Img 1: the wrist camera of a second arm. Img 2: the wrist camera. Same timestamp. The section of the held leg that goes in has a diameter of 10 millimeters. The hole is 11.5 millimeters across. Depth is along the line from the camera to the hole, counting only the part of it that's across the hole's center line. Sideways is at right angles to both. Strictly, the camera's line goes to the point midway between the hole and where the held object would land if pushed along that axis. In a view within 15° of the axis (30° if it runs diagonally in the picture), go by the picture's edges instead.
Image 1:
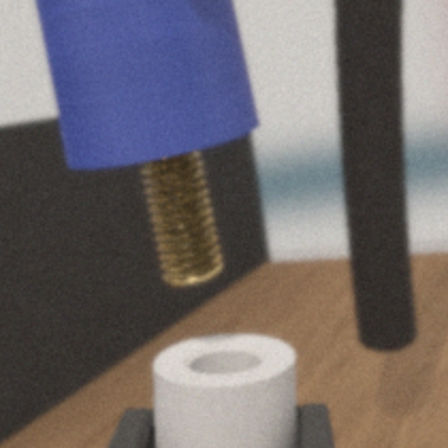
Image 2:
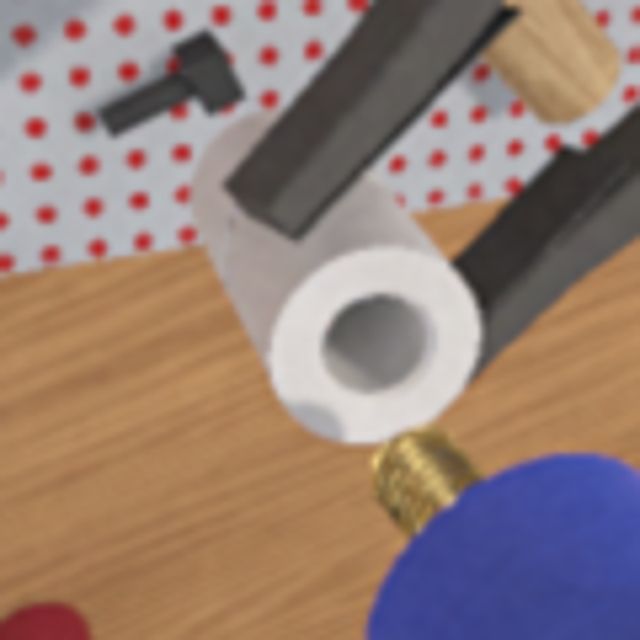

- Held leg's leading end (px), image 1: (194,273)
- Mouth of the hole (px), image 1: (225,358)
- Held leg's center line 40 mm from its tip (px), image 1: (144,35)
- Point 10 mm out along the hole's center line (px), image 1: (224,296)
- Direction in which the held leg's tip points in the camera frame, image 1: [0.19, 0.98, 0.09]
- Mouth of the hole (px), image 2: (376,348)
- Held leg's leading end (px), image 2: (411,464)
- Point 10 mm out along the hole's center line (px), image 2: (405,392)
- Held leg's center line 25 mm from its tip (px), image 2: (536,617)
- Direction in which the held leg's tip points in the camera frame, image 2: [-0.49, -0.53, 0.69]
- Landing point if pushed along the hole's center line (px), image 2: (376,405)
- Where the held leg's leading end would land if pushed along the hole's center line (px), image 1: (195,349)
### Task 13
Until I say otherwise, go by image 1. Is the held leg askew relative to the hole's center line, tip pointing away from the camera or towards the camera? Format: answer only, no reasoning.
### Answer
Away
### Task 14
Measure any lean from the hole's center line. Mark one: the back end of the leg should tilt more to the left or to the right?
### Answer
right
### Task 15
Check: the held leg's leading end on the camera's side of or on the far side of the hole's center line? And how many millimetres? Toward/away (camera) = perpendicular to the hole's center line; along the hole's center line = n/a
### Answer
Far side, 4.7 mm
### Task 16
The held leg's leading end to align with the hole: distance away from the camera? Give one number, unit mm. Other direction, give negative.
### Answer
-4.7
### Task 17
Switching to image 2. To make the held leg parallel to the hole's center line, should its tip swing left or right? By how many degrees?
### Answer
Right, 6°
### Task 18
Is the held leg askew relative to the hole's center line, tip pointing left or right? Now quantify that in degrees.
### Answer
Left, 6°
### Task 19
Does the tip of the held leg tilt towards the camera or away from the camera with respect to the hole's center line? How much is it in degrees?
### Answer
Towards, 9°
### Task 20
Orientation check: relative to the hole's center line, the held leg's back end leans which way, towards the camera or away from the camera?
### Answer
Away
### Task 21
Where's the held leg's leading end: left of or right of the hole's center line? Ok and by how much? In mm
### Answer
Left, 3.1 mm
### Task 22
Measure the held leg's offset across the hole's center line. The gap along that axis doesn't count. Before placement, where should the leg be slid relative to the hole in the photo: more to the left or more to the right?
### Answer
It should be slid more to the right.
